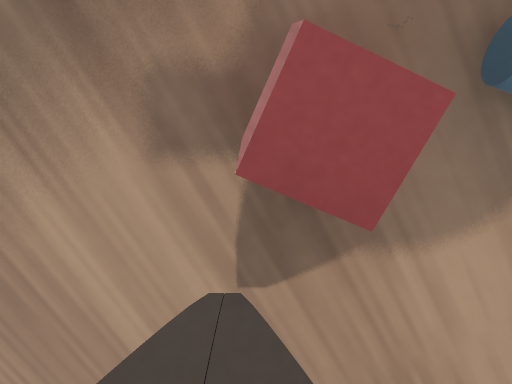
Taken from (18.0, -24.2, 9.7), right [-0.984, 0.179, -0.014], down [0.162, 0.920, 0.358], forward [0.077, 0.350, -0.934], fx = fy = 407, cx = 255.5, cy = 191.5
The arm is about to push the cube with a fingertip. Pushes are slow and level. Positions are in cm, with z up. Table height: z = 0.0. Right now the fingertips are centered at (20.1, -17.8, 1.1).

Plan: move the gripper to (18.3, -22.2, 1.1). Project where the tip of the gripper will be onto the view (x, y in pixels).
(262, 138)

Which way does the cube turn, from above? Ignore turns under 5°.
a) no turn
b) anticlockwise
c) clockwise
c

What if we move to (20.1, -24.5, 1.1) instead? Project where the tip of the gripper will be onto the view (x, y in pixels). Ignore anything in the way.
(158, 42)

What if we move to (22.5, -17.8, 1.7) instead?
(129, 342)
